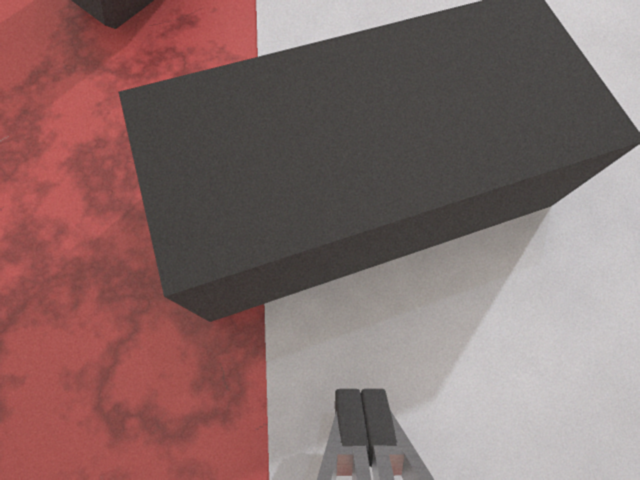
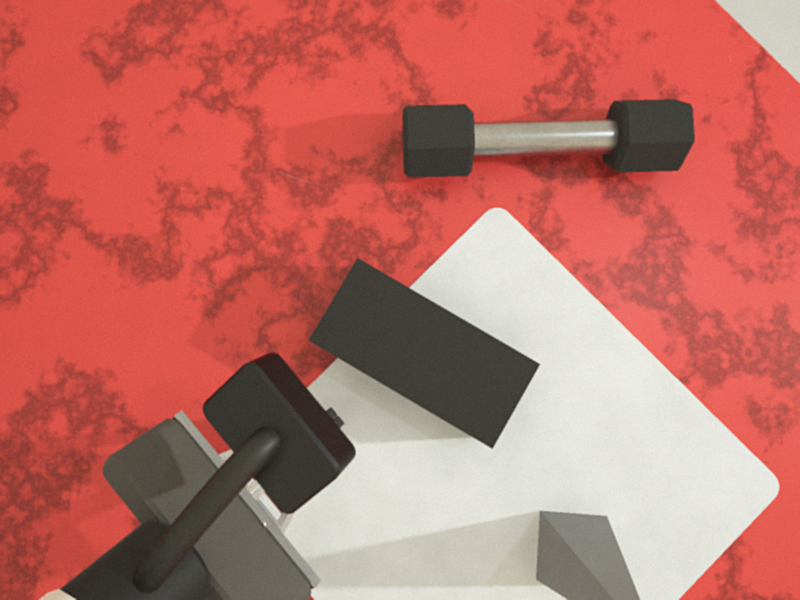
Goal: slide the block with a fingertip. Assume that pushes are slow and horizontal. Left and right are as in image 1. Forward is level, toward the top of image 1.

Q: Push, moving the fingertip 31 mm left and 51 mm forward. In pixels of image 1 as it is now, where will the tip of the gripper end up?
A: (266, 238)

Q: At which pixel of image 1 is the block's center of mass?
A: (369, 158)

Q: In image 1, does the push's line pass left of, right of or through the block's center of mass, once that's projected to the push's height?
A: Left of it

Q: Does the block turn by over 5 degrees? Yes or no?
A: Yes

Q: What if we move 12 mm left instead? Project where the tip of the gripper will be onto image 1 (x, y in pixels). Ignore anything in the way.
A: (320, 397)
